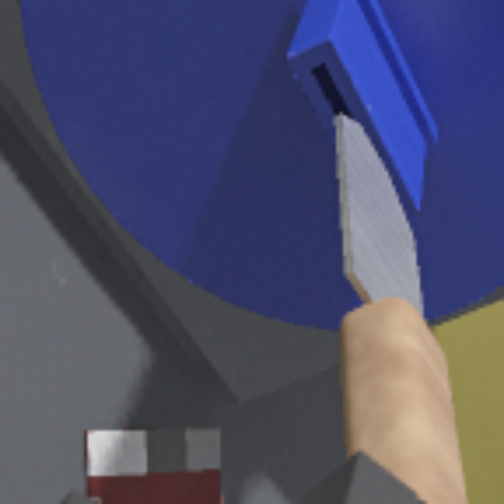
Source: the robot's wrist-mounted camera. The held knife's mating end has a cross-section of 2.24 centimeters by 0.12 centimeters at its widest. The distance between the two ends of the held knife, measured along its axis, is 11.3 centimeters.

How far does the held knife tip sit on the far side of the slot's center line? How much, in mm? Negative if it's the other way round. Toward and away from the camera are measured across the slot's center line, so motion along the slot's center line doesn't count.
-1.3
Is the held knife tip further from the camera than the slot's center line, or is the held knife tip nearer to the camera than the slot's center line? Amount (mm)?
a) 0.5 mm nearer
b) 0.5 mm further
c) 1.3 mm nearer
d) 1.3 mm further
c
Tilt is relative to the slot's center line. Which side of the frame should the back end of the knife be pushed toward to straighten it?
Left
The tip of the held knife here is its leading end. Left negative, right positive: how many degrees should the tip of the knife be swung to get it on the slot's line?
9°
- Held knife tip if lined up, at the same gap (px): (352, 153)
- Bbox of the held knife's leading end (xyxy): [356, 124, 388, 175]
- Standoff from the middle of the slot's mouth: 5.5 mm
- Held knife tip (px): (373, 150)
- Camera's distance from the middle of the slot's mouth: 18.3 cm
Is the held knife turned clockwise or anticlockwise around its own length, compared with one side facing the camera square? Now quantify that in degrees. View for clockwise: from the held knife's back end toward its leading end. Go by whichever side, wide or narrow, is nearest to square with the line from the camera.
Anticlockwise, 23°
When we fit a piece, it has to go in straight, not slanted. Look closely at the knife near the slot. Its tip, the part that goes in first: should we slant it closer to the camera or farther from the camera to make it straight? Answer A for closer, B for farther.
B
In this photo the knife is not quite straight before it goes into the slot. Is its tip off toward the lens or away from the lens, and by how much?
Toward the lens, 7°
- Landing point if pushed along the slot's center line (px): (375, 136)
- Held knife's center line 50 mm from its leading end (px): (395, 369)
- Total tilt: 11°
